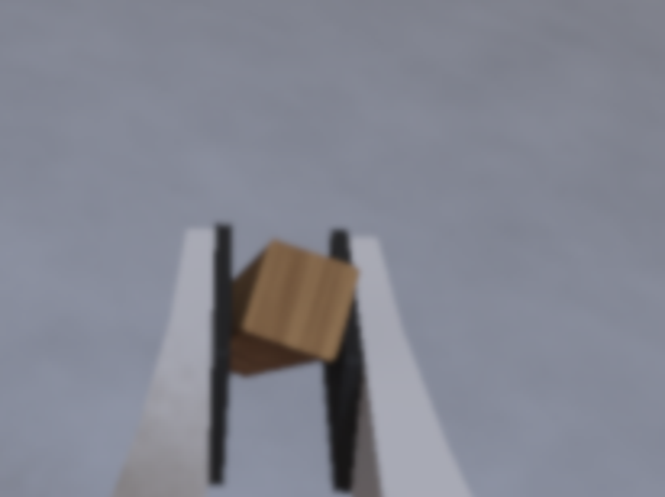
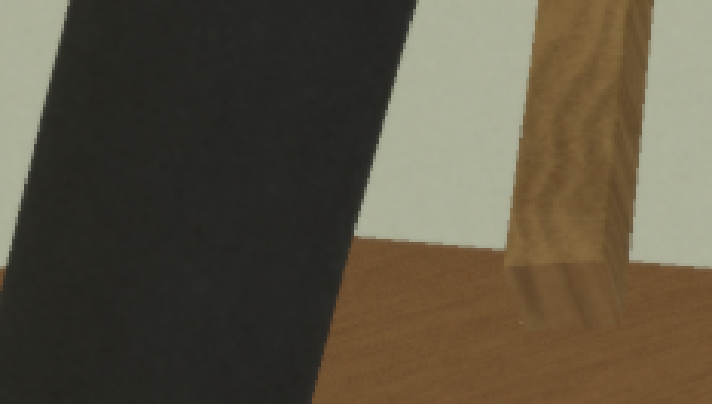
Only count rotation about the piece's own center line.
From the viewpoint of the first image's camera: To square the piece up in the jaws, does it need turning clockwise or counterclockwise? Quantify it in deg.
counterclockwise, 16°
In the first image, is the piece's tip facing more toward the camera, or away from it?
away
